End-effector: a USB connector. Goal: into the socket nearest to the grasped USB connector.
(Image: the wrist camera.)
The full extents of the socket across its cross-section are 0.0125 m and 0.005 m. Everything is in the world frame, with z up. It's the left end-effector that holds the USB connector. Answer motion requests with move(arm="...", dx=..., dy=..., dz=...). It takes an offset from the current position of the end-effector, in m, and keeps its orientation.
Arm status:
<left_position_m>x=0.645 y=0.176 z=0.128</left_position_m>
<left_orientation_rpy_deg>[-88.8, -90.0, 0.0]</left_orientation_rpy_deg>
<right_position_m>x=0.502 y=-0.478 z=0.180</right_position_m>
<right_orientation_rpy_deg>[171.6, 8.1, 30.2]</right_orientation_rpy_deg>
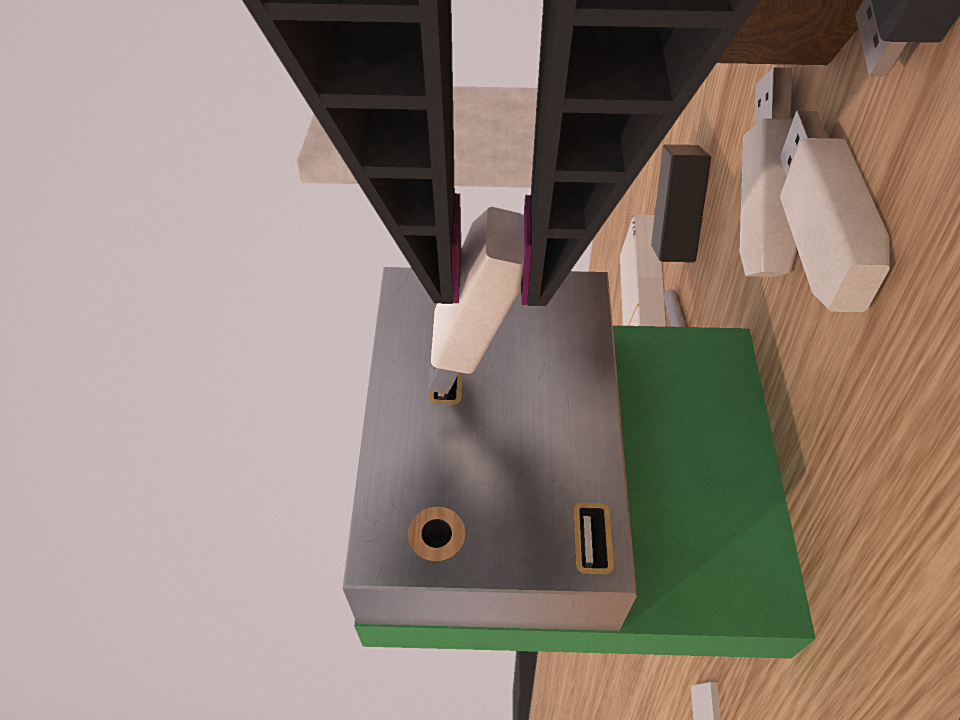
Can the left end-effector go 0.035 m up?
move(arm="left", dx=0.000, dy=0.000, dz=0.035)
